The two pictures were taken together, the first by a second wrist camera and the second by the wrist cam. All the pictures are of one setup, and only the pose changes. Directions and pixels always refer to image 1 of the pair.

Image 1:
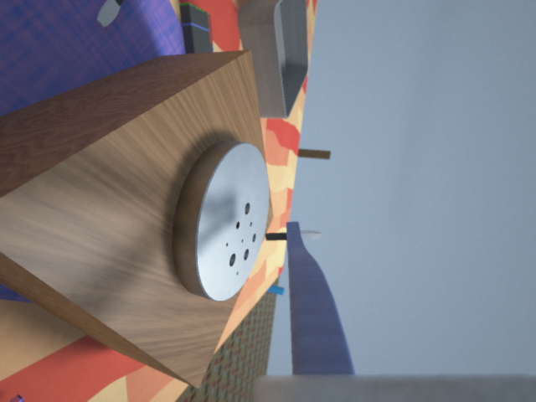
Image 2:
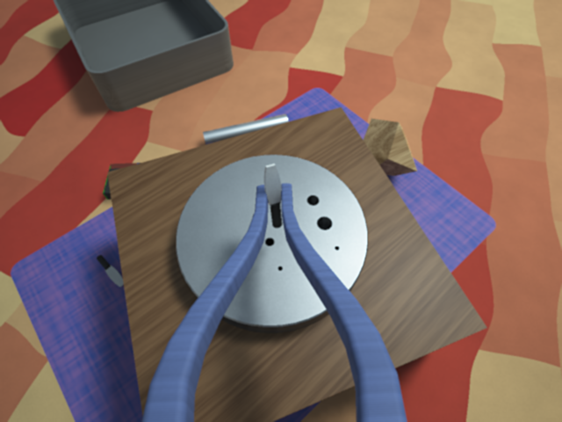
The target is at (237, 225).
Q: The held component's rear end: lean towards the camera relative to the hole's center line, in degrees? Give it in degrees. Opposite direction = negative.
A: -13
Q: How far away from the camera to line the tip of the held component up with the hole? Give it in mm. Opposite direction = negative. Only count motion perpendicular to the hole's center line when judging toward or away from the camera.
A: -2
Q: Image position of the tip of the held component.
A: (265, 237)
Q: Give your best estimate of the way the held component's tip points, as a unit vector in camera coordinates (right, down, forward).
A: [-1.00, 0.05, 0.05]

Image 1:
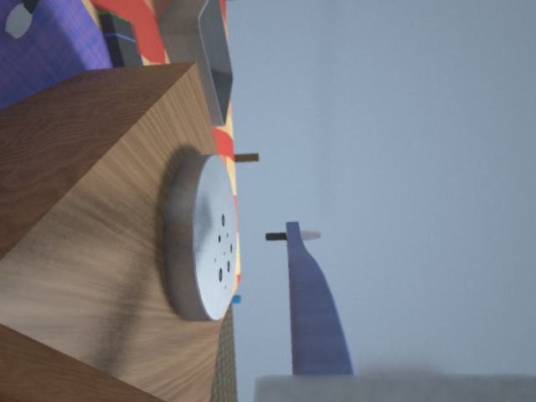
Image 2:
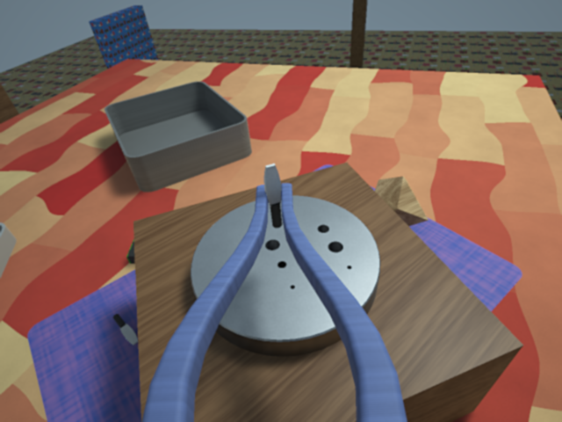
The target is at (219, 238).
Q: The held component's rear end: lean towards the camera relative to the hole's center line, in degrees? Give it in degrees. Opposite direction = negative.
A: 0
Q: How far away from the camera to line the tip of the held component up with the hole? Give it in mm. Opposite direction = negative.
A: 0
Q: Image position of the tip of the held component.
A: (265, 237)
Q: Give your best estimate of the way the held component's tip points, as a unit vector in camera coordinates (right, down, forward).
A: [-1.00, 0.05, 0.05]

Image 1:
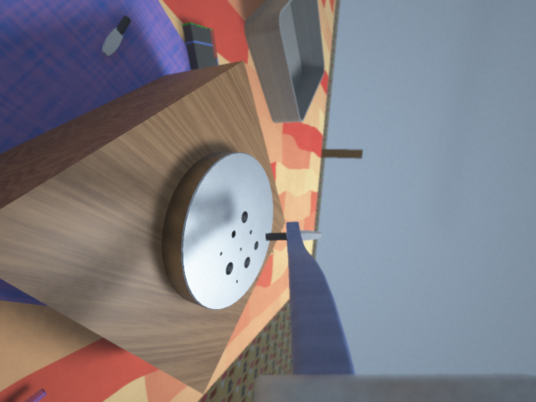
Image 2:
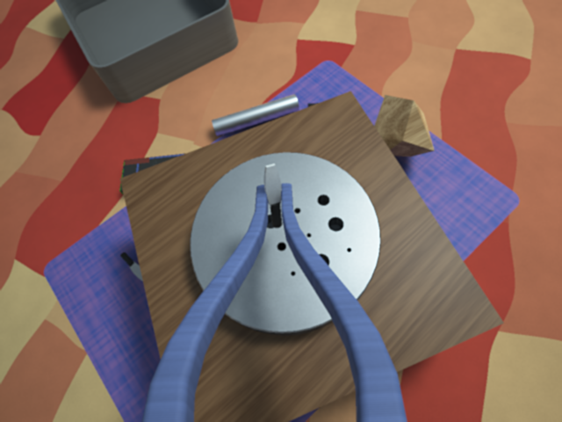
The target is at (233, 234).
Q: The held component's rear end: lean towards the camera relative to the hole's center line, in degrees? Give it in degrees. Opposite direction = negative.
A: -21
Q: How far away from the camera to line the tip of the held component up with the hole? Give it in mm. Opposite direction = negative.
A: -3
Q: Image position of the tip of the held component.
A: (265, 237)
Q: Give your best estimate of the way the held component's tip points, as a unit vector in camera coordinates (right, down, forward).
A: [-1.00, 0.05, 0.05]

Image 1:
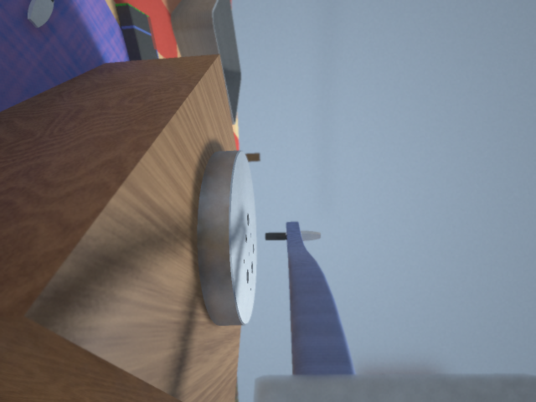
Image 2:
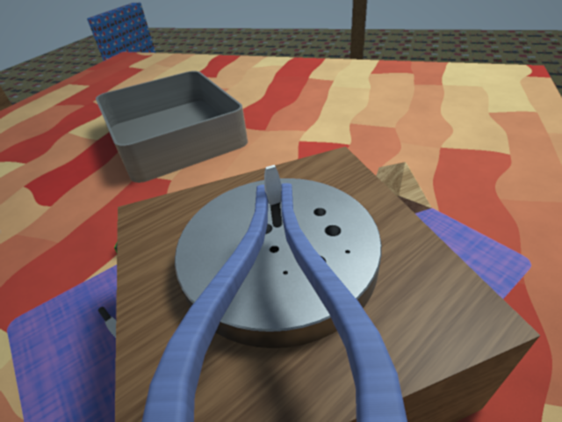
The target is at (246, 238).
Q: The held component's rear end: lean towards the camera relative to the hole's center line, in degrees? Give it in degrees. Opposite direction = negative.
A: 2
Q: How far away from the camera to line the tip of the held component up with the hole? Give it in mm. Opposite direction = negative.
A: -6
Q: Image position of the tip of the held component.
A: (265, 236)
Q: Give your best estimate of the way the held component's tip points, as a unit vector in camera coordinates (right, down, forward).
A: [-1.00, 0.03, 0.09]

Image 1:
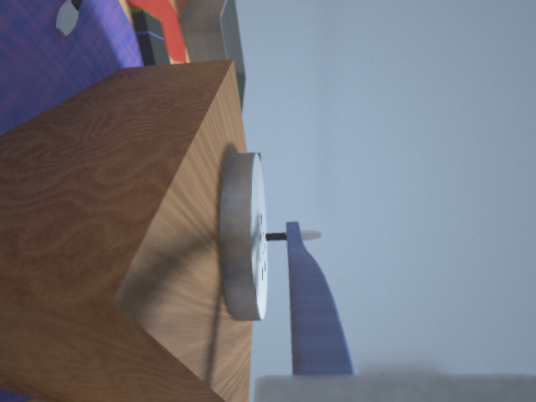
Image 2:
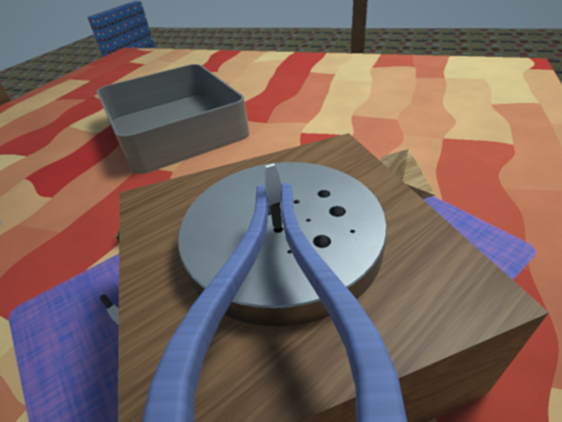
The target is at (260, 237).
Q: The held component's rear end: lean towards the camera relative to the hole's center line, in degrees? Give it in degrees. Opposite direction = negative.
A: 0
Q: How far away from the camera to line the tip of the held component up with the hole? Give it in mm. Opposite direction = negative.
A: 0
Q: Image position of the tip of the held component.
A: (265, 237)
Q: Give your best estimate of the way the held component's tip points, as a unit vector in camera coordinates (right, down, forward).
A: [-1.00, 0.05, 0.05]
